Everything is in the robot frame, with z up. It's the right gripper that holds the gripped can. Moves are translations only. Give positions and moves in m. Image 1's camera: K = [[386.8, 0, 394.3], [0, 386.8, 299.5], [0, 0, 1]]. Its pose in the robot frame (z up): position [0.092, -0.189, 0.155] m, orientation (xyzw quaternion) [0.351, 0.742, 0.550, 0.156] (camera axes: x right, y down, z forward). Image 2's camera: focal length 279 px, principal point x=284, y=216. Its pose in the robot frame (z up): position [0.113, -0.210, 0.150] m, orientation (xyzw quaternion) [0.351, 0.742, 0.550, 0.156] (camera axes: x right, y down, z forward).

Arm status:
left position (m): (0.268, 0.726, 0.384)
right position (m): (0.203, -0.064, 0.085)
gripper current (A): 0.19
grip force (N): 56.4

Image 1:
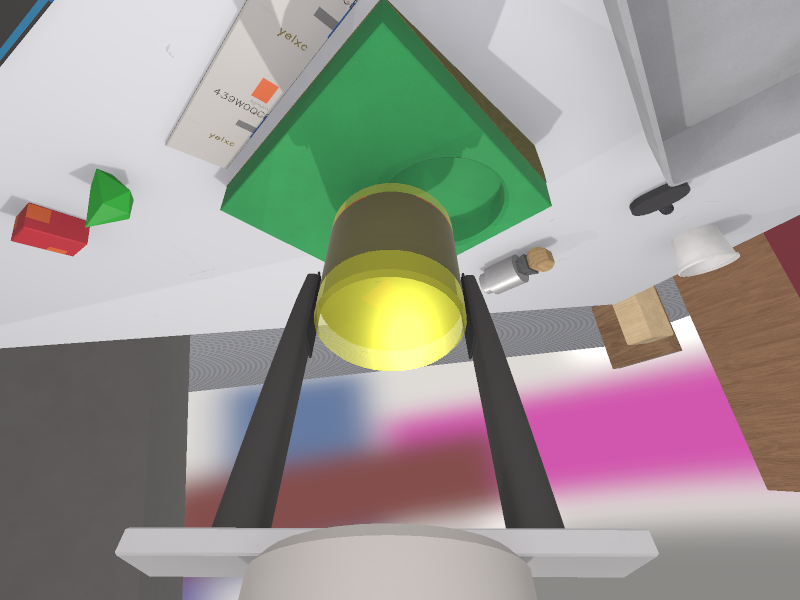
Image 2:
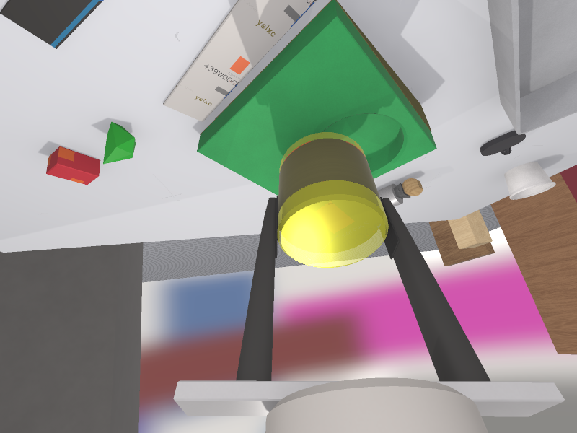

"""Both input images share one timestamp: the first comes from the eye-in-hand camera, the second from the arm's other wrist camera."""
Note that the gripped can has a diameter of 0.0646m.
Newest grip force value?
56.4 N
